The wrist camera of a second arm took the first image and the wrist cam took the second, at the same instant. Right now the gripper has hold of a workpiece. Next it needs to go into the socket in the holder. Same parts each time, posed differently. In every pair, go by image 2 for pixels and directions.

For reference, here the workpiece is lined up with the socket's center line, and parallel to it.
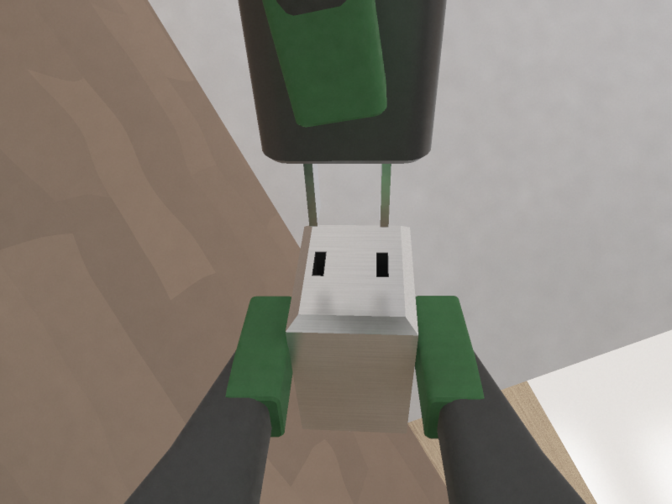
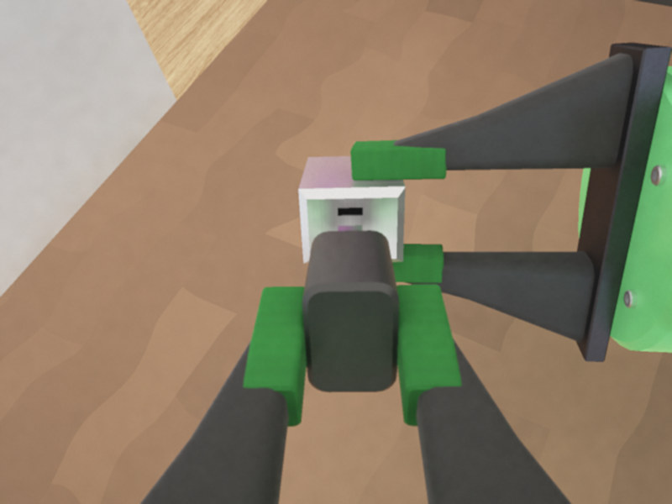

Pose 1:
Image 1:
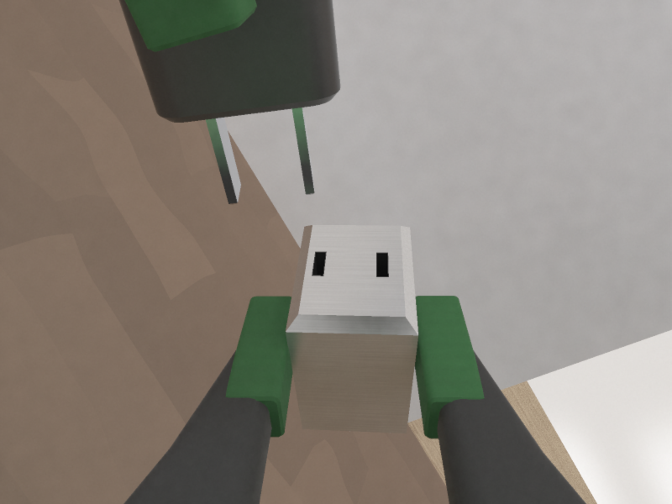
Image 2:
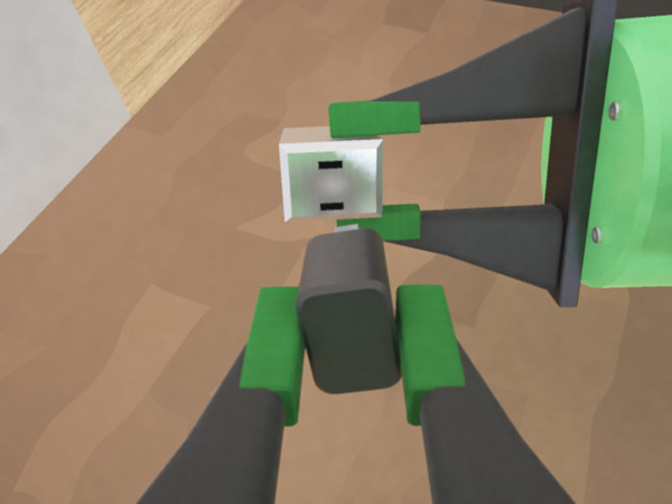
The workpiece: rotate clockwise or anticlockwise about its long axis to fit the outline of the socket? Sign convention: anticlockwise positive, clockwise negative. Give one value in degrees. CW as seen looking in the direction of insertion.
-8.2

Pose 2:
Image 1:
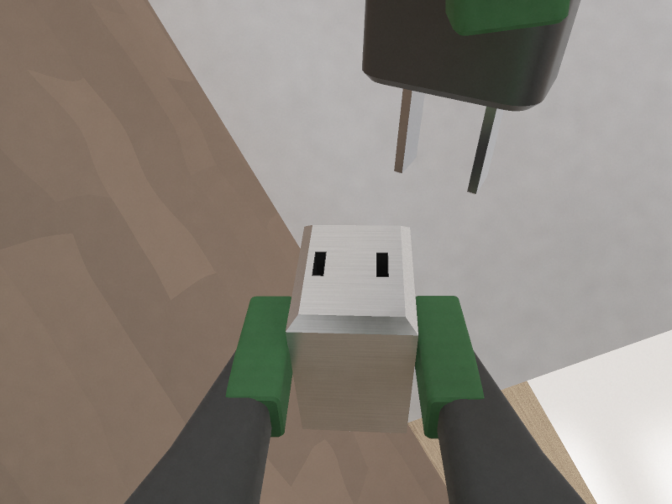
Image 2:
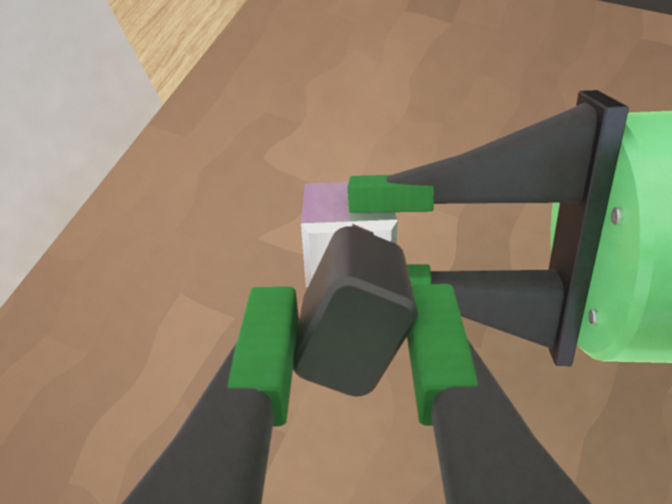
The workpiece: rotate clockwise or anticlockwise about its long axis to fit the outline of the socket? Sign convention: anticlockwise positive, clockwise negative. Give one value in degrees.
25.4
